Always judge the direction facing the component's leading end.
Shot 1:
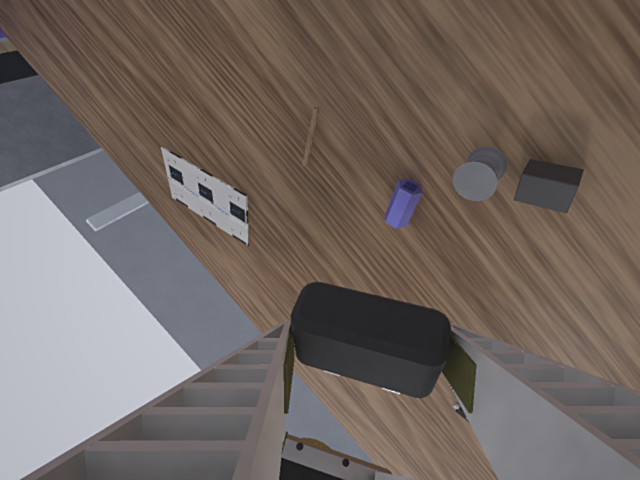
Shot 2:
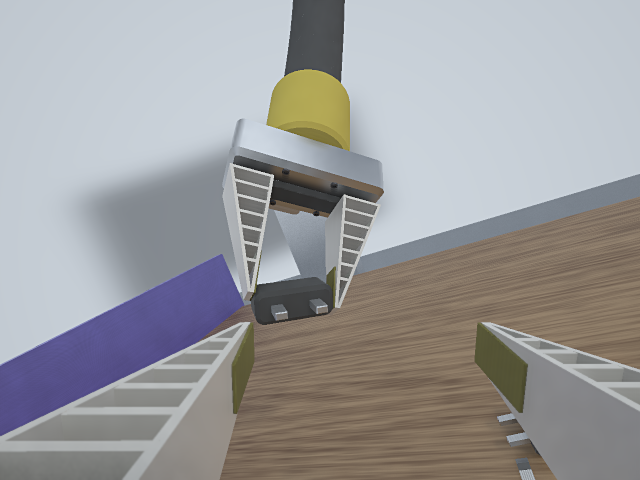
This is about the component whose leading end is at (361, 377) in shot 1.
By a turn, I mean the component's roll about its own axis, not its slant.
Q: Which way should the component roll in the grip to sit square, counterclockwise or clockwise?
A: clockwise
